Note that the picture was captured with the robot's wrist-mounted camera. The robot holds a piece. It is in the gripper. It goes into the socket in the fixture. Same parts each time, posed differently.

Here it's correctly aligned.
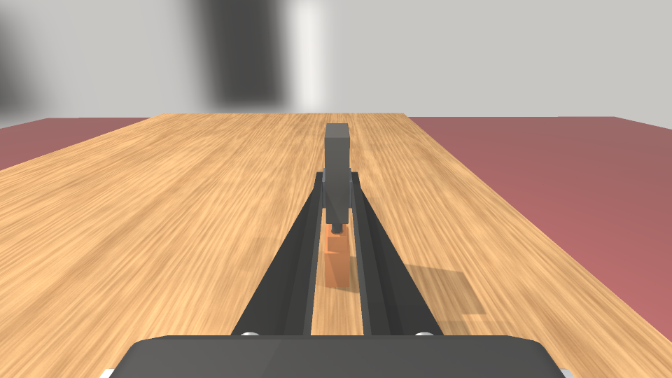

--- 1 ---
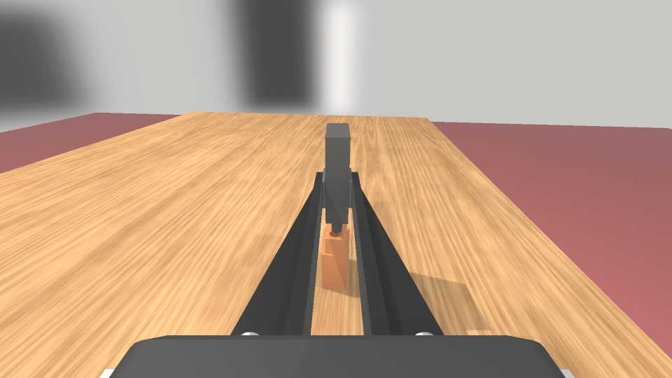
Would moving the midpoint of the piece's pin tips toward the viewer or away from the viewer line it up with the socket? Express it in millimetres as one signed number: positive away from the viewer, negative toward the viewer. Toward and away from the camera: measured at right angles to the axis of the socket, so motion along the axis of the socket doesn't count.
+0.1
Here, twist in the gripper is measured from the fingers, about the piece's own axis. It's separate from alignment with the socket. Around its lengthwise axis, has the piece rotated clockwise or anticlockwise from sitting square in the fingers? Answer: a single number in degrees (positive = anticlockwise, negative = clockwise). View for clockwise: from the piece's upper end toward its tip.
0.0
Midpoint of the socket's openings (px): [336, 226]
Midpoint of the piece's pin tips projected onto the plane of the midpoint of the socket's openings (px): [336, 226]
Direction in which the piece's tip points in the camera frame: [-0.01, 0.92, 0.40]

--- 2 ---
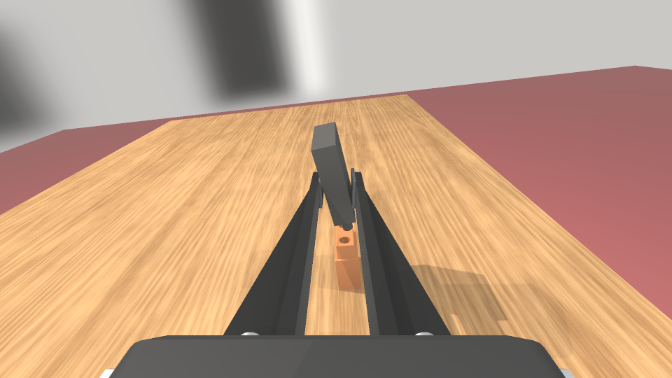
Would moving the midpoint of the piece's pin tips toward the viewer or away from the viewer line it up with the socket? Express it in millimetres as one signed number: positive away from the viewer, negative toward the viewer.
+2.7
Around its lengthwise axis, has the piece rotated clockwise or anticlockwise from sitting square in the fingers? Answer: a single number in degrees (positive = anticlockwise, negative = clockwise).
+0.9
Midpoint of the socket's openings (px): [344, 231]
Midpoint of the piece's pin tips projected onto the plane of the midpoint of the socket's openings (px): [349, 233]
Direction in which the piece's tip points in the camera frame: [0.23, 0.83, 0.52]

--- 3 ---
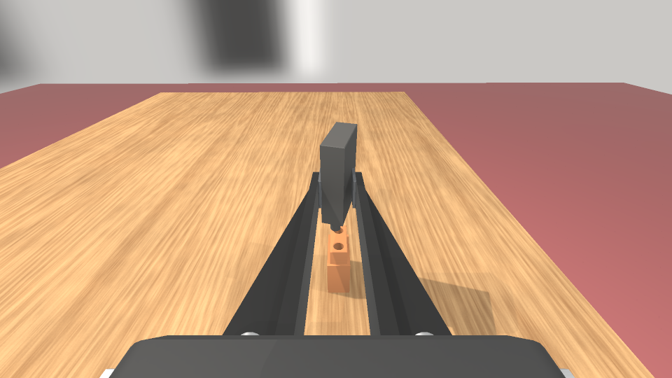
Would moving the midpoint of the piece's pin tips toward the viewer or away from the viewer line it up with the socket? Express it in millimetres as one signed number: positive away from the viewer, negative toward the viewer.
+4.0
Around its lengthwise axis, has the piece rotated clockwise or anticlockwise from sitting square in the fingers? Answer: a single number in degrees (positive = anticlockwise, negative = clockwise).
-14.4
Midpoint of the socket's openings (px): [338, 237]
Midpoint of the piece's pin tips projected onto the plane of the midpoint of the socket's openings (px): [338, 241]
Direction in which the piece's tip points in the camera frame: [-0.01, 0.84, 0.55]

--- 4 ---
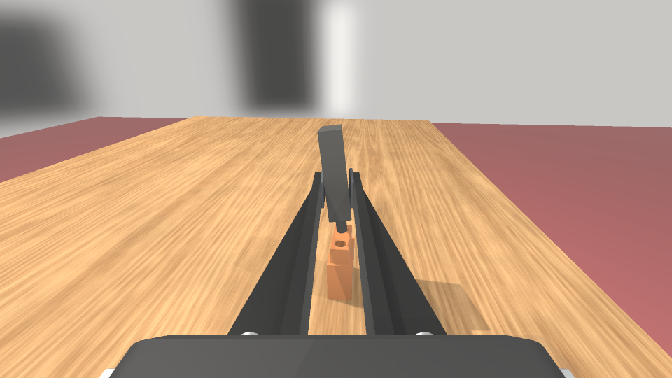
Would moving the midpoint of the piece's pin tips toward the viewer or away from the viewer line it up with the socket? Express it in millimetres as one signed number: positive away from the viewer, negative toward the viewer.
+0.1
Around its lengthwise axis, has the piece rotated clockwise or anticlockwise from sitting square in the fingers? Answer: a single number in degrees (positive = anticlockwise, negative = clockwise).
-0.4
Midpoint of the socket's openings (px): [341, 235]
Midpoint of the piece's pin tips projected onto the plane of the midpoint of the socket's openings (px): [342, 236]
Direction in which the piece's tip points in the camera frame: [0.11, 0.96, 0.26]
